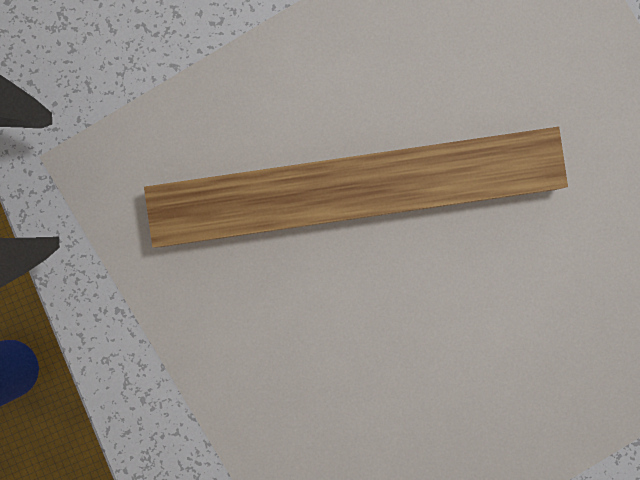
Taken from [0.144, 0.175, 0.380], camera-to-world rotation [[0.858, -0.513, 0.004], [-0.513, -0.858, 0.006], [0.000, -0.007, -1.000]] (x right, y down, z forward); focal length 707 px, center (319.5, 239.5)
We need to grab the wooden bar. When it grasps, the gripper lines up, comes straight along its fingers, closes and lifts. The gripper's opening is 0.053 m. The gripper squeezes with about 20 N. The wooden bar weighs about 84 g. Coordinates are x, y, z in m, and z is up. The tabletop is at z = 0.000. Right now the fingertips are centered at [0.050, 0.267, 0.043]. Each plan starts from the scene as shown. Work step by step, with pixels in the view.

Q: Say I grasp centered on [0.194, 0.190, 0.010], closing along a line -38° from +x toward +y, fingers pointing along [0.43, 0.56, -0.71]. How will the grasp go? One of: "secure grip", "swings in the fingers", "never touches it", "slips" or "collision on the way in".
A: Open fingertips: [337, 166] and [438, 178]
Their height above the table: 0.010 m
Way in: a finger hits the wooden bar at [333, 203].
Answer: collision on the way in

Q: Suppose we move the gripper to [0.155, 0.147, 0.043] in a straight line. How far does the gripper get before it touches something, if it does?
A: Path of the gripper's tip: [50, 181] to [369, 285]
Height above the table: 0.043 m to 0.043 m
Nothing is in the way.
Answer: All the way

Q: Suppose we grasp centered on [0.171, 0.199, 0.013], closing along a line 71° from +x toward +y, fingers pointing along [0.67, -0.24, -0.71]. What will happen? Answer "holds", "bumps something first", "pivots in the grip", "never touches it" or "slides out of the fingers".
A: Open fingertips: [330, 130] and [350, 230]
Their height above the table: 0.013 m
Way in: clear.
The fingers overlap it by 0.019 m from their tips.
Width at the pads: 0.032 m
Once gripped, the pads press on it head-on.
Weight: about 84 g
Center of mass: [354, 188]
The pads can hold that.
Answer: holds

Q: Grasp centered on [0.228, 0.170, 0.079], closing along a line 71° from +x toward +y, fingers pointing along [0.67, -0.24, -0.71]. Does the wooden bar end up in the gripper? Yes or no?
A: Open fingertips: [482, 95] and [507, 217]
Their height above the table: 0.079 m
Way in: clear.
Between the pads: nothing. They close 0.075 m short of it.
Answer: No

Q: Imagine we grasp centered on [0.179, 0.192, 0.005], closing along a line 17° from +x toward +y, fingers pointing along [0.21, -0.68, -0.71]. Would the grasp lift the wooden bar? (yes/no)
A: Open fingertips: [326, 222] and [393, 147]
Their height above the table: 0.005 m
Way in: a finger hits the wooden bar at [289, 187].
Answer: no

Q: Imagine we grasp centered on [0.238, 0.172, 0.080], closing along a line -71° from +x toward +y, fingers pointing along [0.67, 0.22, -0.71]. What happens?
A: Open fingertips: [466, 97] and [561, 178]
Their height above the table: 0.080 m
Way in: clear.
Between the pads: nothing. They close 0.076 m to the side of it.
Answer: The fingers miss it, and close on air.

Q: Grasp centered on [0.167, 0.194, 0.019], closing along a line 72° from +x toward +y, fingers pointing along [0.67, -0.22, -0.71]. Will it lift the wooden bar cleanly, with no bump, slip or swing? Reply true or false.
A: Open fingertips: [329, 140] and [351, 241]
Their height above the table: 0.019 m
Way in: clear.
The fingers overlap it by 0.010 m from their tips.
Width at the pads: 0.031 m
Once gripped, the pads press on it about 5° from head-on.
Weight: about 84 g
Center of mass: [354, 188]
The pads can hold that.
Answer: true
